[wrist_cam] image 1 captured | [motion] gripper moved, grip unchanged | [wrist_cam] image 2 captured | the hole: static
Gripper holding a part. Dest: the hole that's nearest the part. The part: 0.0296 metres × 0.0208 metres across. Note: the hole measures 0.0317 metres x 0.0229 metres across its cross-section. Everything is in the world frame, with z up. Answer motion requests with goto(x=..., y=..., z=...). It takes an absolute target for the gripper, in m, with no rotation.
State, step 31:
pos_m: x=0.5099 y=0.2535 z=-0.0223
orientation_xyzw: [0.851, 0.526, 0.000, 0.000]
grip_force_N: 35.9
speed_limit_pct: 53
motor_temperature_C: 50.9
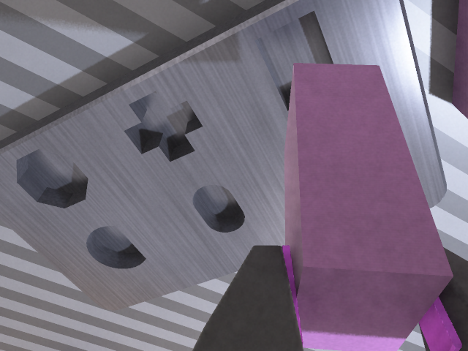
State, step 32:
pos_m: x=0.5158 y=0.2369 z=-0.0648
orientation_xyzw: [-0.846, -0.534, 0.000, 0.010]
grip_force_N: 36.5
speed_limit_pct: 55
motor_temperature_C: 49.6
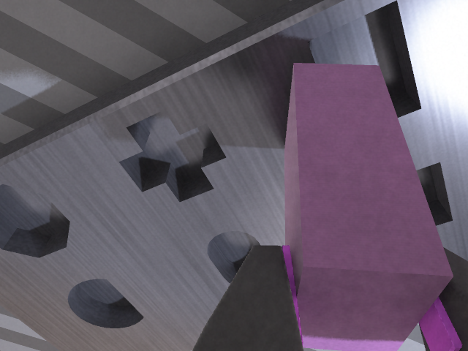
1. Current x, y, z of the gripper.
x=0.5158 y=0.2369 z=-0.0648

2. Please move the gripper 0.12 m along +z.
goto(x=0.5158, y=0.2369, z=0.0552)
